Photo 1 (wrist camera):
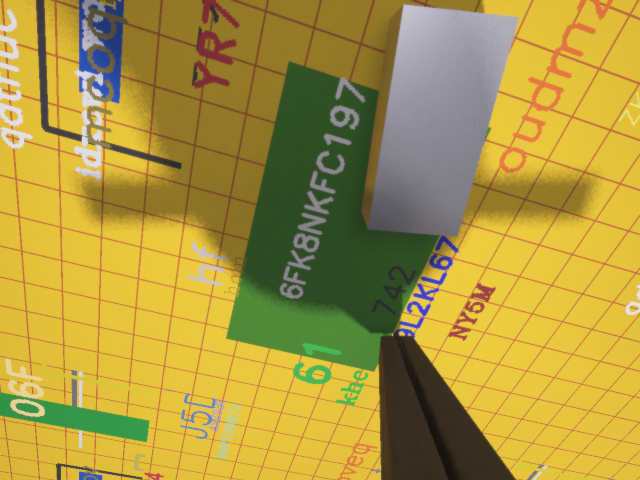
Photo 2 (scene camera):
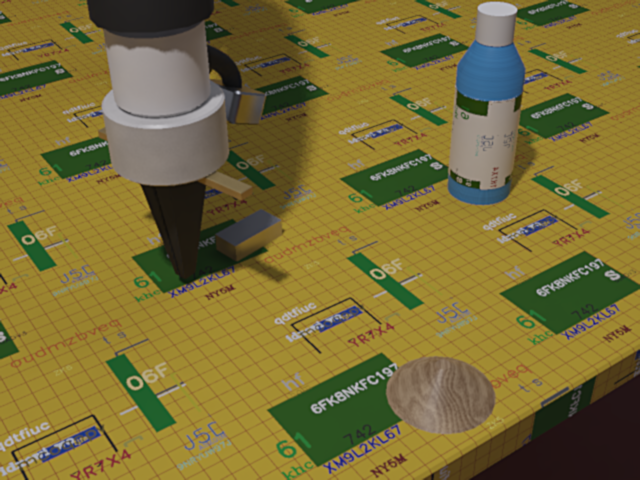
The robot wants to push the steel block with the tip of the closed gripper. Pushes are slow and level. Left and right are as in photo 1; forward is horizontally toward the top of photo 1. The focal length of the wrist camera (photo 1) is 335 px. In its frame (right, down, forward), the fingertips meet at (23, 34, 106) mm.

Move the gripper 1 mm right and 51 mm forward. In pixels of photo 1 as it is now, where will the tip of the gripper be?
(415, 189)

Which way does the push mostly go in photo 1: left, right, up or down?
up

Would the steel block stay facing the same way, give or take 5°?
Yes
